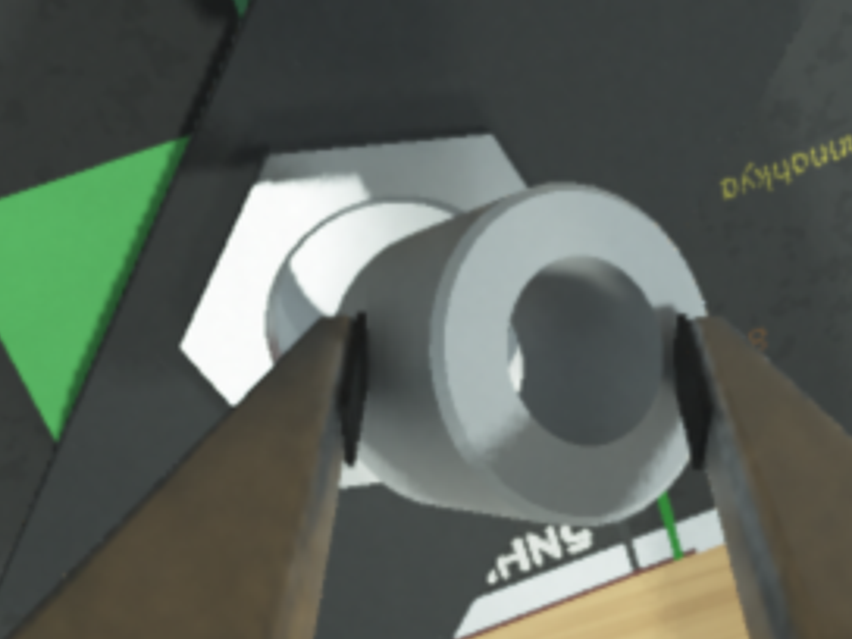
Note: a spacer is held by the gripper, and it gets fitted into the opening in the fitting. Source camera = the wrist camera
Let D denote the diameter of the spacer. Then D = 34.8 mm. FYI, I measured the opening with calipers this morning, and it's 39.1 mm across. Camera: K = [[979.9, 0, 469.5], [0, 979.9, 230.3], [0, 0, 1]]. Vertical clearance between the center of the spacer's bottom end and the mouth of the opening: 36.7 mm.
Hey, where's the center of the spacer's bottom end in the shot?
(456, 363)

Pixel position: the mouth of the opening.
(397, 321)

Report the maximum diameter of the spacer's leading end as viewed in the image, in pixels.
278 px

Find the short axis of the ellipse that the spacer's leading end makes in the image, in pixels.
243 px

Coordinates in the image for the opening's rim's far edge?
(429, 420)

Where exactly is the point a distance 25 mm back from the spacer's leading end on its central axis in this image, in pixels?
(569, 351)

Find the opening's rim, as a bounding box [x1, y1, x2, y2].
[275, 206, 513, 427]

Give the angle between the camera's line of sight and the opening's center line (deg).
24 degrees

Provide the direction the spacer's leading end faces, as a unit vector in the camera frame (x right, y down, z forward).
[-0.48, 0.17, 0.86]

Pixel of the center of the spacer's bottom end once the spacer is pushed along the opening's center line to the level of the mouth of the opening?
(419, 263)

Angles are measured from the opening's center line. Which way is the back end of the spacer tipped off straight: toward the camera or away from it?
The back end is tipped toward the camera.

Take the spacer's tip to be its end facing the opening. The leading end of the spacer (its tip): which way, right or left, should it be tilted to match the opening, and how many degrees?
Right, 26°

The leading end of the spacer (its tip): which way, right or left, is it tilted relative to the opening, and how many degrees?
Left, 26°

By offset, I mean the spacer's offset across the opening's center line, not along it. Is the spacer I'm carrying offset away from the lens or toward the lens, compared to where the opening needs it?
It's offset toward the lens.

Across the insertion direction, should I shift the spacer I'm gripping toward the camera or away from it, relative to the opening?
I should shift it away from the camera.
